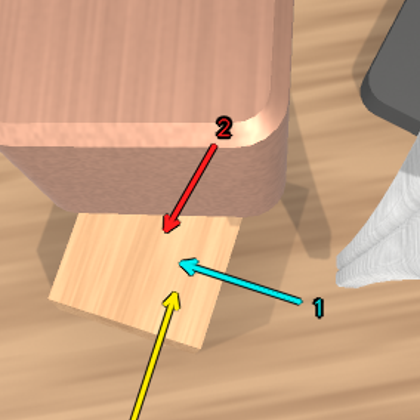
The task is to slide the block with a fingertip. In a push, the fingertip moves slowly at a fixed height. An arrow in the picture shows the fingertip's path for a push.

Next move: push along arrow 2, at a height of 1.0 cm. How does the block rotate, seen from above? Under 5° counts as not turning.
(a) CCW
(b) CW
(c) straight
c
